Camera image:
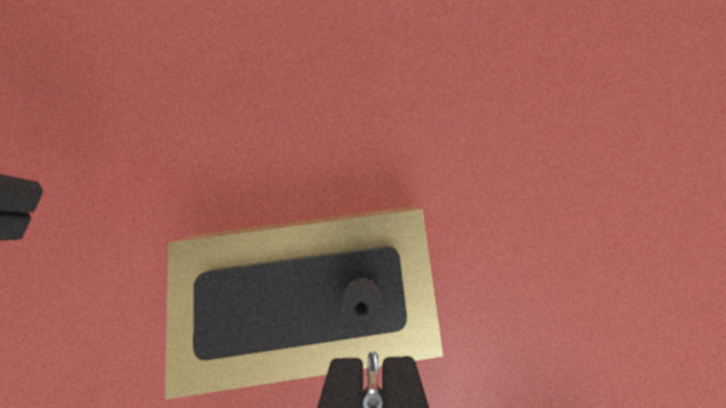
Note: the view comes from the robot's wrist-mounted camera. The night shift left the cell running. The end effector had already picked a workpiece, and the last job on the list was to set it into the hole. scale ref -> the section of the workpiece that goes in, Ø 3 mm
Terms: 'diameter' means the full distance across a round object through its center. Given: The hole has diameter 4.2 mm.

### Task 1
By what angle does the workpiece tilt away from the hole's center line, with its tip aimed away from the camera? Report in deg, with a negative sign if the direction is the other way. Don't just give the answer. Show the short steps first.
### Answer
If it were straight, the workpiece would be seen about 20° from end-on
It's seen about 22° from end-on
Its tail end leans 22 - 20 = 2° away from the camera, so its tip points toward the camera
Answer: -2
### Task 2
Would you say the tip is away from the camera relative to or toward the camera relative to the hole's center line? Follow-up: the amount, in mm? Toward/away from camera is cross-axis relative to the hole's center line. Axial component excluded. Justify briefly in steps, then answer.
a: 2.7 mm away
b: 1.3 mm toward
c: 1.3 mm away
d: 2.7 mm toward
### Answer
Tip at (372, 356), hole at (361, 309)
Gap along the axis ≈ 31.9 mm
Pushed straight in, it lands at (372, 318)
Its miss has a component of 8.8 px away from the camera
Scale that way ≈ 3.22 px/mm
Offset = 8.8 / 3.22 = 2.7 mm
Answer: a
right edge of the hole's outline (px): (367, 309)
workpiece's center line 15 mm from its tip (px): (372, 386)
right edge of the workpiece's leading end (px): (378, 356)
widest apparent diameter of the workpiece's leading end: 12 px
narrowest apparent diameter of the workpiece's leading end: 11 px
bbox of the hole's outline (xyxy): [355, 302, 367, 316]
